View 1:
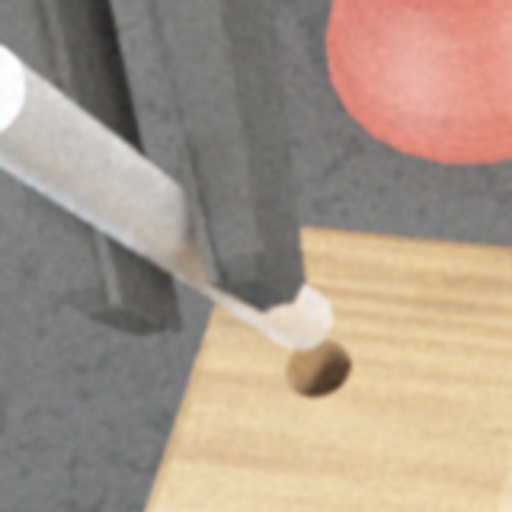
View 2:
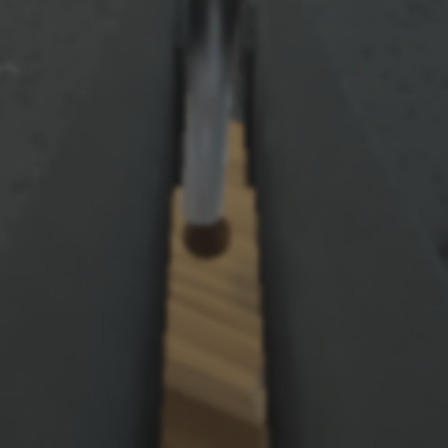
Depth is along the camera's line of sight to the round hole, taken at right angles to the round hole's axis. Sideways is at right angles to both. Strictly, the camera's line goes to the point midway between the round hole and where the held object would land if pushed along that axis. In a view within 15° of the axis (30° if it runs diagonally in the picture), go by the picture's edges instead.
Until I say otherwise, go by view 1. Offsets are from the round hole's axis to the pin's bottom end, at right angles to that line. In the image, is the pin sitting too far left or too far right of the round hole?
Right
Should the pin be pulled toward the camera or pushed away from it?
pulled
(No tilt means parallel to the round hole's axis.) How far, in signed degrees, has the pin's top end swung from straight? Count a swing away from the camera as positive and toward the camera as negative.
-15.7°
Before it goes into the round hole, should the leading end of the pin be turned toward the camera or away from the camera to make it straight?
toward
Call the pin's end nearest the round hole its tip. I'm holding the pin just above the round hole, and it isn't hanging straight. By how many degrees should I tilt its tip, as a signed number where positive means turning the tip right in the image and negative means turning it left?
-9.3°
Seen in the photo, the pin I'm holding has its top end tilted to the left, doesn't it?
Yes
